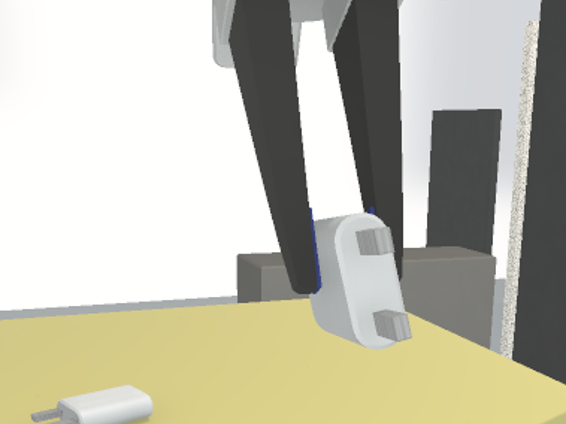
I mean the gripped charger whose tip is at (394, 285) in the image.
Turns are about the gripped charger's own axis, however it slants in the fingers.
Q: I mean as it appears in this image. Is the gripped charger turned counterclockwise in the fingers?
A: Yes
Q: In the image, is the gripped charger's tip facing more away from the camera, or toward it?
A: Toward
